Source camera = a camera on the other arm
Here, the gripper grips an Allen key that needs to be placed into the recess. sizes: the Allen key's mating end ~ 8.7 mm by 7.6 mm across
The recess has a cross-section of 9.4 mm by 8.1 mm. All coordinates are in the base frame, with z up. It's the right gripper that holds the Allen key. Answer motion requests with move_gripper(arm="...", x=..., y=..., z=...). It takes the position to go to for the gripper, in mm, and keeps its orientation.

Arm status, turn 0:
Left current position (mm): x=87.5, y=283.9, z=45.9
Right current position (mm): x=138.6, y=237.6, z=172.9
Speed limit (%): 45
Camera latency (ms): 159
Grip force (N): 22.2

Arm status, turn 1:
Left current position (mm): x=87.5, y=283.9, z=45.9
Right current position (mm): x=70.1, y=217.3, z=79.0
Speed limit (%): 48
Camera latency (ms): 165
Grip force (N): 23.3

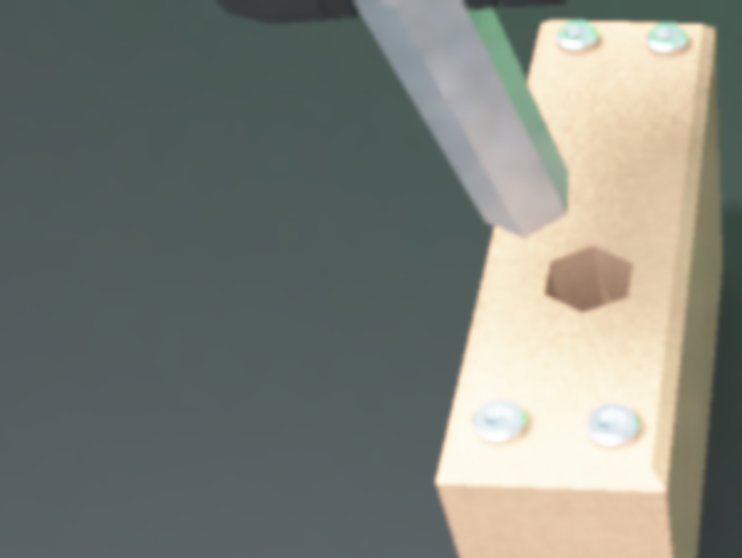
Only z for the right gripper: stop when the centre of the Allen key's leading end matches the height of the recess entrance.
move_gripper(arm="right", x=70.1, y=217.3, z=68.9)
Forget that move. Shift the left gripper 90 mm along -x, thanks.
move_gripper(arm="left", x=-2.5, y=283.9, z=45.9)
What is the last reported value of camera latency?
165 ms
